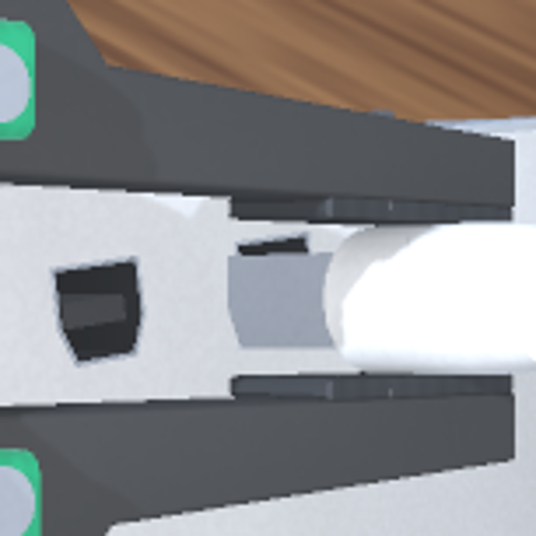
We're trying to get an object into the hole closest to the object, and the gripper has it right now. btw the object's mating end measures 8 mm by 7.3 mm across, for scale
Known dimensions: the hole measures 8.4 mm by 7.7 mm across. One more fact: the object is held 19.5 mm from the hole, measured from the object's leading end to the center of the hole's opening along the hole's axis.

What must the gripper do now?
Turn the object 8° counterclockwise, as seen from its tail end. Shift the object 1 mm down in the image. Then guide it straight in.
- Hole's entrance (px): (100, 311)
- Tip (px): (264, 303)
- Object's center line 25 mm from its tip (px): (505, 298)
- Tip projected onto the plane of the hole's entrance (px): (98, 301)
